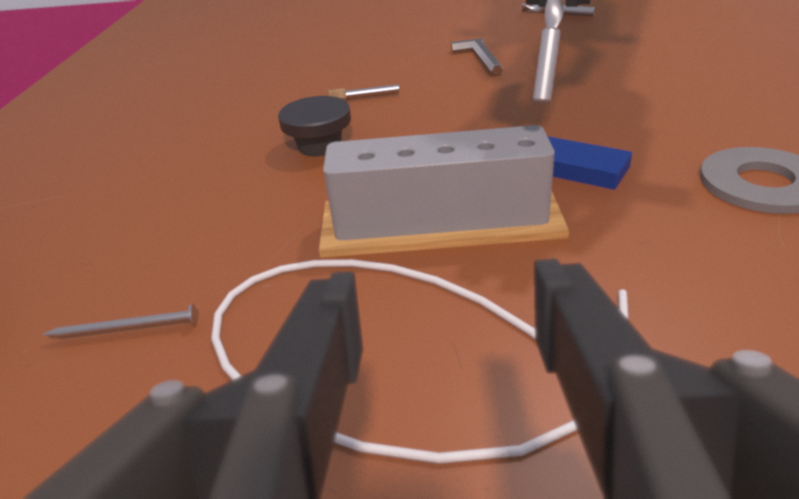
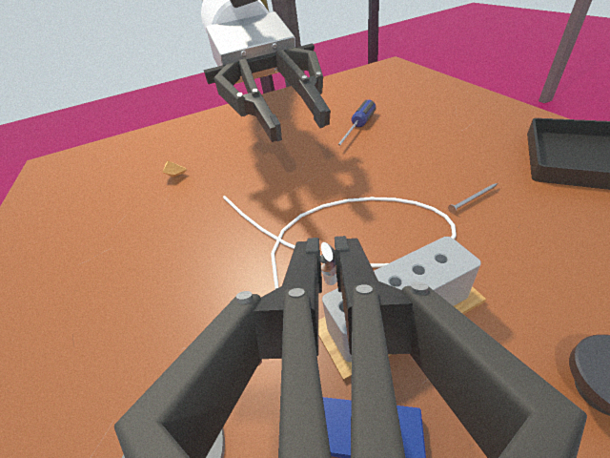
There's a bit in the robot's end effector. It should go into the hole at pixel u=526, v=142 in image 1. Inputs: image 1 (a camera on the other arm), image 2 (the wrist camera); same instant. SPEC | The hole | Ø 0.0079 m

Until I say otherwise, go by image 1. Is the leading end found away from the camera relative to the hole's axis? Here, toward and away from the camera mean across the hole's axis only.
no

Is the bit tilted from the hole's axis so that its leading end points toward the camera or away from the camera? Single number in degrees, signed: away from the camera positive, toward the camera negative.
-28

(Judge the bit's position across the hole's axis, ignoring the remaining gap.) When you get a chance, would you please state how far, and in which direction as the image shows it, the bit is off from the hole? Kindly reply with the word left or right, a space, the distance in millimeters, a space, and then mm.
right 6 mm

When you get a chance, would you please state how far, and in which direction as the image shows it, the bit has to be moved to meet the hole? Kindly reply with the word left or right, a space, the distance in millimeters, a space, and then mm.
left 6 mm

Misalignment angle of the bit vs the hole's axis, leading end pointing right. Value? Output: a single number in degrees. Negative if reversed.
-5

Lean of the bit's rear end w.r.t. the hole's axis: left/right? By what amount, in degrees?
right, 5 deg
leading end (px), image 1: x=541, y=101
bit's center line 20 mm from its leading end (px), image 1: x=548, y=53
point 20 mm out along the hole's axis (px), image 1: x=527, y=100
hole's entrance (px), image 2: x=345, y=306
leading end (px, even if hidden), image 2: x=330, y=278
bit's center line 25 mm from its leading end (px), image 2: x=329, y=271
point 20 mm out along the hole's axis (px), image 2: x=343, y=286
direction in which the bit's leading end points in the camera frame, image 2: [0.10, 0.31, 0.95]
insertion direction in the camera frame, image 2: [0.13, 0.72, 0.68]
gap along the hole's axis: 22 mm
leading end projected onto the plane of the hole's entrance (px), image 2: x=333, y=300
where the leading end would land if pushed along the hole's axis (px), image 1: x=539, y=148

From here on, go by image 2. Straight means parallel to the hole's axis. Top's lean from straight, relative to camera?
29° toward the camera.

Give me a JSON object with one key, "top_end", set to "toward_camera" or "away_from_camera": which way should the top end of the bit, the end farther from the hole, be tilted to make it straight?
{"top_end": "away_from_camera"}

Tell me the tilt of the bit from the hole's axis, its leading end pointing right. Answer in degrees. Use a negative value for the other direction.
-1
